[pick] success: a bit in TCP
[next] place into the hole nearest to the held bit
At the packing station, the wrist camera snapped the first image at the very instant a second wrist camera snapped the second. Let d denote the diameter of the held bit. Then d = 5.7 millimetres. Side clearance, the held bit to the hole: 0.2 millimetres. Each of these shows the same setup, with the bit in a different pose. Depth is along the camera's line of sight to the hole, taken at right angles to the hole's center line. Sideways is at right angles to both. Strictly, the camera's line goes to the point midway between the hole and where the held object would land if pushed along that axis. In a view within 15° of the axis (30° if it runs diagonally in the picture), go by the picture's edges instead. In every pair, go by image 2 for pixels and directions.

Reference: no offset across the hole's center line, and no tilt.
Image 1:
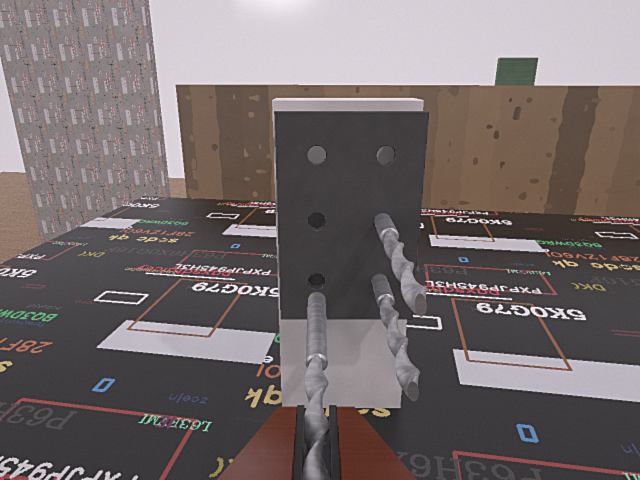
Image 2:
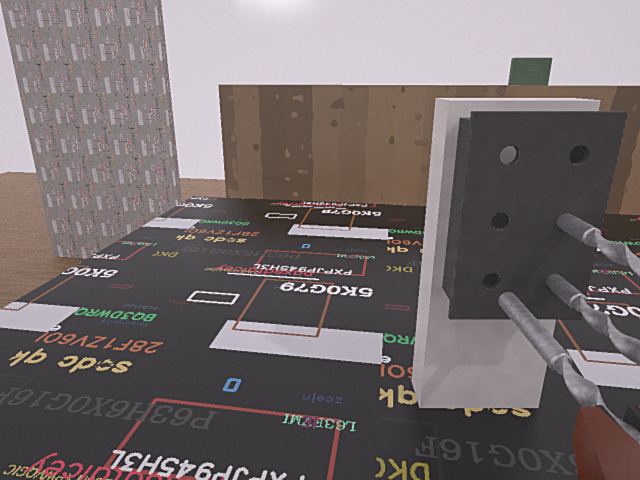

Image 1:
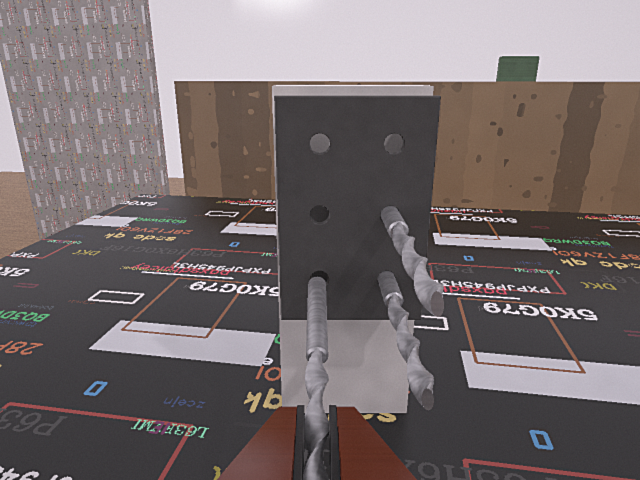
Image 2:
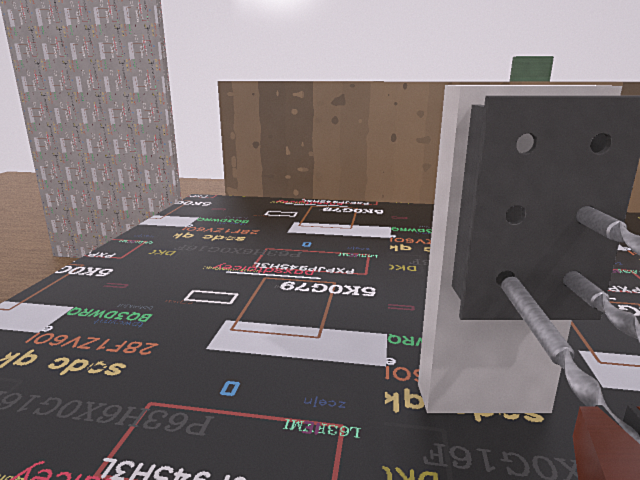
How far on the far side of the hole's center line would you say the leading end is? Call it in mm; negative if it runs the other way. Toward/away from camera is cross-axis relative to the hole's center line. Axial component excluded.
-1.2
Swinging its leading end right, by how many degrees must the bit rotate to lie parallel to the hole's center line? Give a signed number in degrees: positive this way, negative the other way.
-4
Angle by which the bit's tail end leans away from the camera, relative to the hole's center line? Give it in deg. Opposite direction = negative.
+4
